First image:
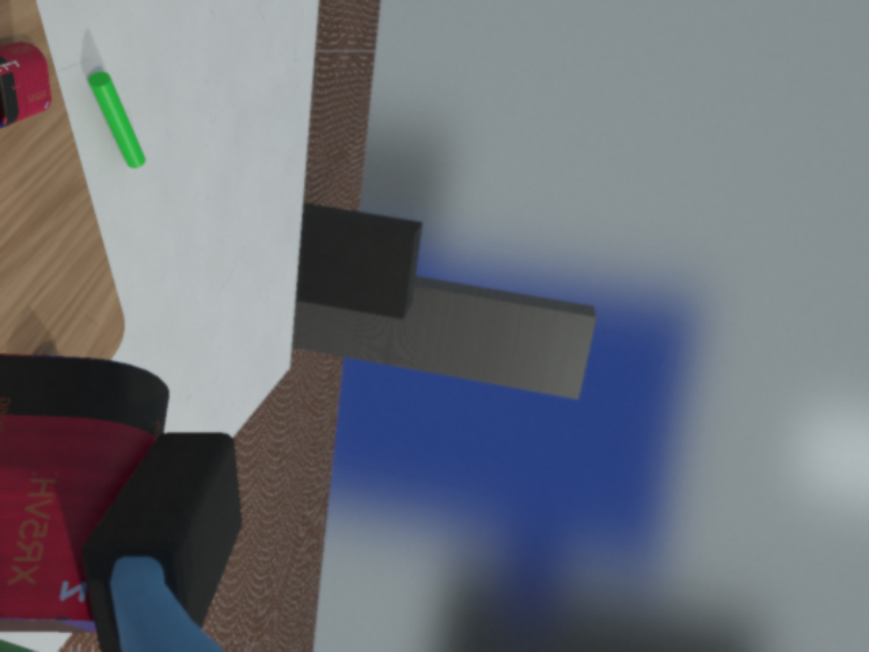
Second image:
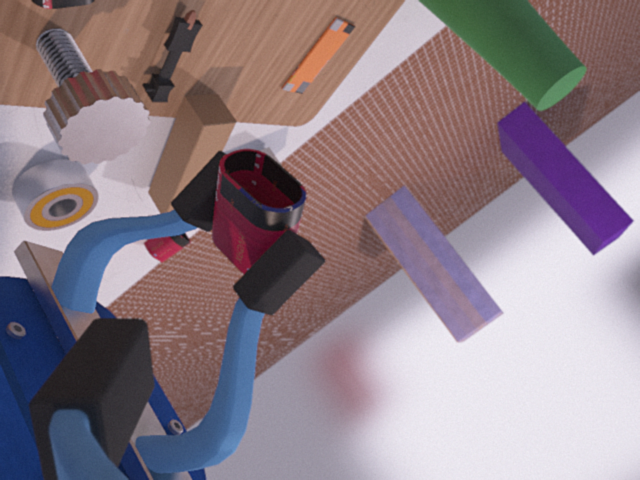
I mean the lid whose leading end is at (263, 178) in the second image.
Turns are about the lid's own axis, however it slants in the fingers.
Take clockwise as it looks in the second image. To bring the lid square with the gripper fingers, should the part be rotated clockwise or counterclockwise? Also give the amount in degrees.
Clockwise, 7°
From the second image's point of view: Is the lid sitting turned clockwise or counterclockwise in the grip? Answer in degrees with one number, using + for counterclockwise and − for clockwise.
7
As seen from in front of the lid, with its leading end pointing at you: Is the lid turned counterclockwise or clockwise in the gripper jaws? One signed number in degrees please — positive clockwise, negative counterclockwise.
-7
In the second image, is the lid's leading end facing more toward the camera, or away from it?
Toward
